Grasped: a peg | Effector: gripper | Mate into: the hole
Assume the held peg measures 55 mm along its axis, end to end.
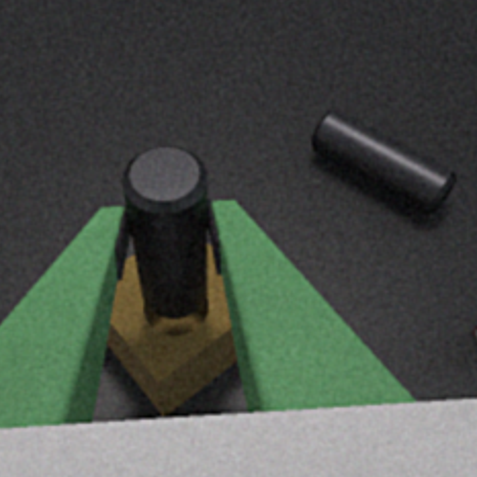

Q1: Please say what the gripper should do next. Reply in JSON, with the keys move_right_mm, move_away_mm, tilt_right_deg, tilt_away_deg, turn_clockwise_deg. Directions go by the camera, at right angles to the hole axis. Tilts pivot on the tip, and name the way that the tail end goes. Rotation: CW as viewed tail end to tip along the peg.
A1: {"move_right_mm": 0.0, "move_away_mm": 0.0, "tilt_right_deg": 0, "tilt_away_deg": 0, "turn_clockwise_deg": 0}
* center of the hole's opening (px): [176, 305]
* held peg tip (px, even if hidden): [174, 292]
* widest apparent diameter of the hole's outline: 66 px
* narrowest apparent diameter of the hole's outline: 59 px
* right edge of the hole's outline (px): [208, 302]
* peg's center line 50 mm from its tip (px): [165, 187]
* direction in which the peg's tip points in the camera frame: [0.02, 0.58, 0.81]
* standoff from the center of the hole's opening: 8 mm
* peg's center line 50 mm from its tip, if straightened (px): [165, 187]
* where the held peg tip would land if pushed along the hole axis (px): [176, 305]
